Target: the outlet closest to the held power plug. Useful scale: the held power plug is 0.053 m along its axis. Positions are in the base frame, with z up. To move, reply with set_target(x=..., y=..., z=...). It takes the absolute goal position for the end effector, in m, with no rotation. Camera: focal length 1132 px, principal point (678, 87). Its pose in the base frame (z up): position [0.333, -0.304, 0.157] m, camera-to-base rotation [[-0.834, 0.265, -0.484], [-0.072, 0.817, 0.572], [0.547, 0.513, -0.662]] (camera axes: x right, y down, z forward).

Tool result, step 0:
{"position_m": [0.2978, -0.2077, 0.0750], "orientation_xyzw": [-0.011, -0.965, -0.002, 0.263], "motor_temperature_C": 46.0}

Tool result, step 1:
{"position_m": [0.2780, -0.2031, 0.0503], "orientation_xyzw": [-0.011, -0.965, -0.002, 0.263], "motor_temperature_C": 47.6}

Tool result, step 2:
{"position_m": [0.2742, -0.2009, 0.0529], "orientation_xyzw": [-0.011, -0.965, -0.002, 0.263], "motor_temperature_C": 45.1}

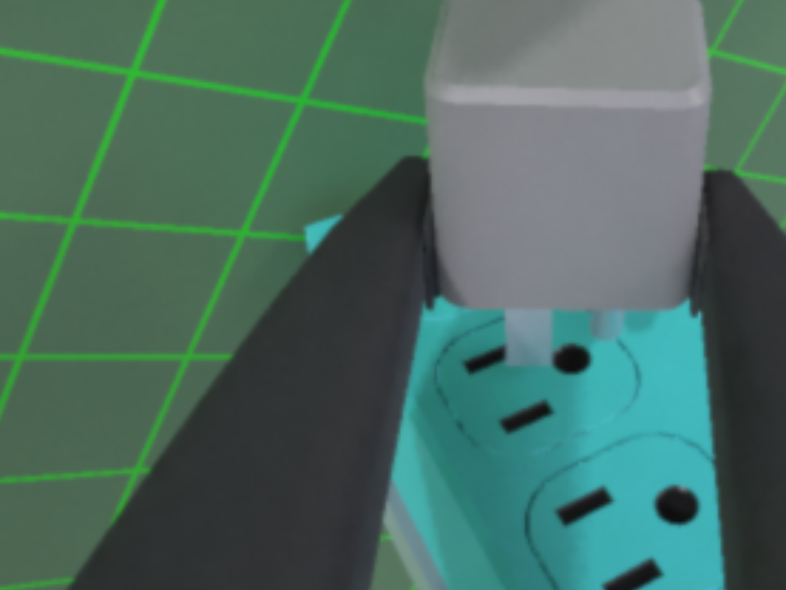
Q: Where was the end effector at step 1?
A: [0.2780, -0.2031, 0.0503]
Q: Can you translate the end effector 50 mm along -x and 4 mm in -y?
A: set_target(x=0.2242, y=-0.2049, z=0.0529)
